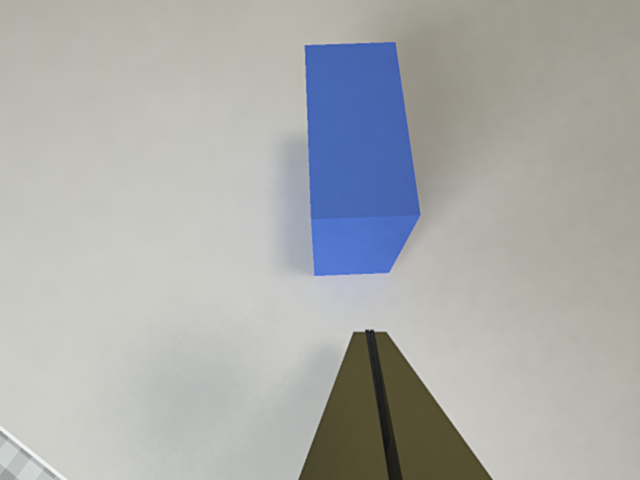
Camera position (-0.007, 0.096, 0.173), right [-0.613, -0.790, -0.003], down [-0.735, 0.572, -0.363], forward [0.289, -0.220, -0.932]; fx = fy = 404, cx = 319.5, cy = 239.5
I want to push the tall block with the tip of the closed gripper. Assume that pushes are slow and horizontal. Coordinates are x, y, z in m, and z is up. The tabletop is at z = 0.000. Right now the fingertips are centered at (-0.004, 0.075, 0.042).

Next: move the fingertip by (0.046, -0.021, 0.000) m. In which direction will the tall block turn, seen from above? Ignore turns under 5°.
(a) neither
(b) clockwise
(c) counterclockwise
b
